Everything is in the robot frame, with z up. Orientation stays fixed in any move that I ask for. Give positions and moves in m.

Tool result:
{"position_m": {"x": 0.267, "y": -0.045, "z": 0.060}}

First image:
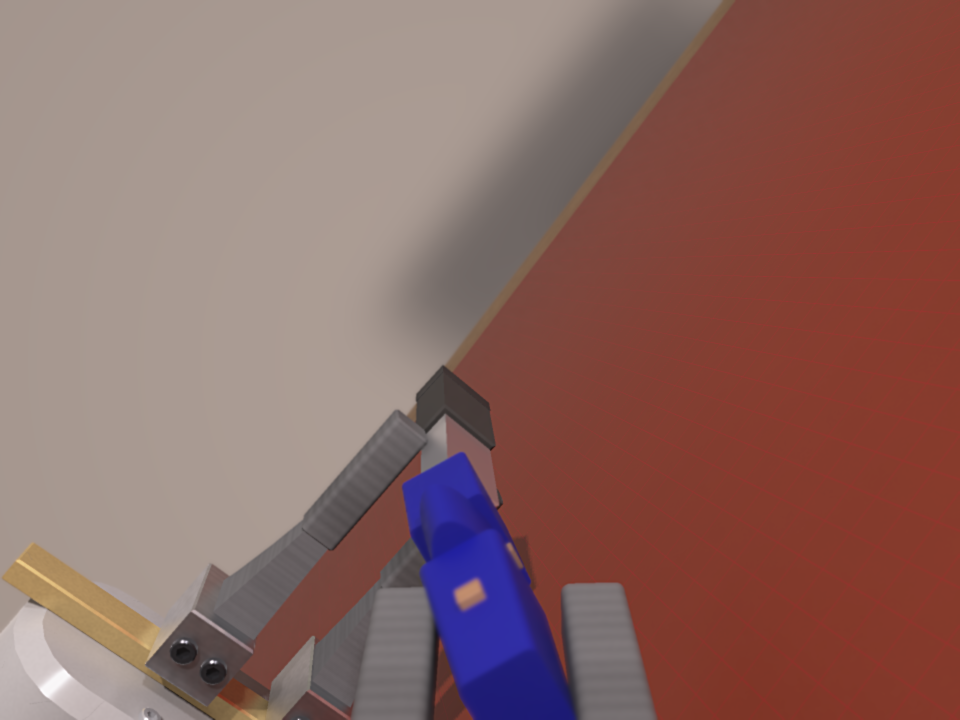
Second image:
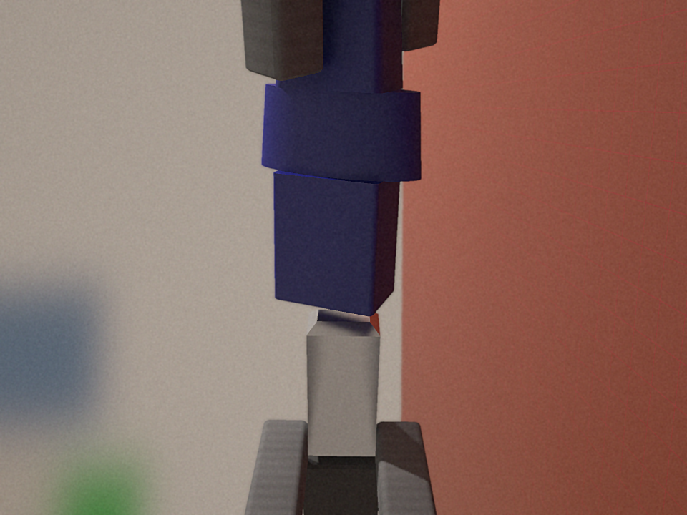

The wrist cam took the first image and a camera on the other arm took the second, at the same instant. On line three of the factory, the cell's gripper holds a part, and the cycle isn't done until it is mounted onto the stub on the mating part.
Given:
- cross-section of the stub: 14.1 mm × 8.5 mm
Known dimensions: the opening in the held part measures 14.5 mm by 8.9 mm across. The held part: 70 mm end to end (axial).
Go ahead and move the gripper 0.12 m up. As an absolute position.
{"x": 0.267, "y": -0.045, "z": 0.180}
